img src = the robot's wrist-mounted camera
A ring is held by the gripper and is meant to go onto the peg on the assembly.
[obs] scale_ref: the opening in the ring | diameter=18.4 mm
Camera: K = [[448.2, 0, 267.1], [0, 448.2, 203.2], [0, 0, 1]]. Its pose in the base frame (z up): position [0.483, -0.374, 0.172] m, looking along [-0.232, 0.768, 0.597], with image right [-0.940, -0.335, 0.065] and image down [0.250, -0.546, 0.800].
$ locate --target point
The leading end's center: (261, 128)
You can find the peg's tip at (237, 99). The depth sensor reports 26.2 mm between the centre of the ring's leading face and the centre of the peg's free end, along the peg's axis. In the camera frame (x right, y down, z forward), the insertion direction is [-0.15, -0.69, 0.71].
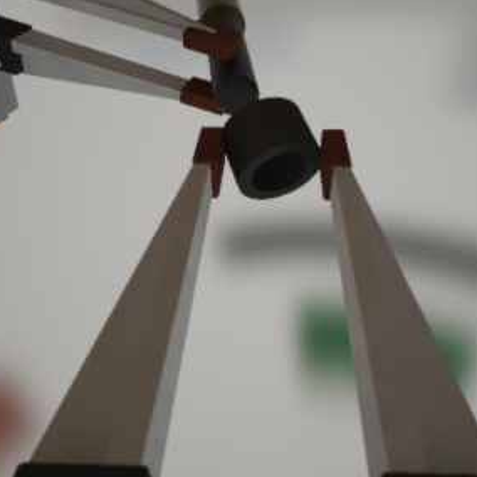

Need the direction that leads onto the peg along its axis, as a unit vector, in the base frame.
[-0.19, 0.97, -0.13]
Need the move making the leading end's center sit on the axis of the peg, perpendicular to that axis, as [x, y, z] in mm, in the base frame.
[5.0, 1.6, 4.3]
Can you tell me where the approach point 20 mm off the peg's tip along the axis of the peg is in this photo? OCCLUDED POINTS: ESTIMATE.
(243, 130)
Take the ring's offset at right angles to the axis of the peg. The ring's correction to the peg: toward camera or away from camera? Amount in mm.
Away from camera, 4 mm.
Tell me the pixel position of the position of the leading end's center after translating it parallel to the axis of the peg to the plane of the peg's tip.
(250, 86)
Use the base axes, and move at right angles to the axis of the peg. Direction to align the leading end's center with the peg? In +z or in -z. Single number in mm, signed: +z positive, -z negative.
4
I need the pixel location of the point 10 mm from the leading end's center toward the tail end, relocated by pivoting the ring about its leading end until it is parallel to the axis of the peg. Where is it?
(265, 147)
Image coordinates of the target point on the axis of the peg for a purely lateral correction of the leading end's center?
(245, 141)
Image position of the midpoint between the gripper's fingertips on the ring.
(272, 146)
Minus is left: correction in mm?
-6 mm
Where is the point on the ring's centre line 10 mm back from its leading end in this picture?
(272, 152)
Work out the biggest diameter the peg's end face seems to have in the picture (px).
36 px
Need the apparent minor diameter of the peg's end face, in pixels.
31 px
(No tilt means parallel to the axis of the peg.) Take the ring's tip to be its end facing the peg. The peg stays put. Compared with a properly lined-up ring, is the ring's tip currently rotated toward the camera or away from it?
The tip is rotated 16° toward the camera.
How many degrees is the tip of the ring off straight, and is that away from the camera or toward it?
16°, toward the camera
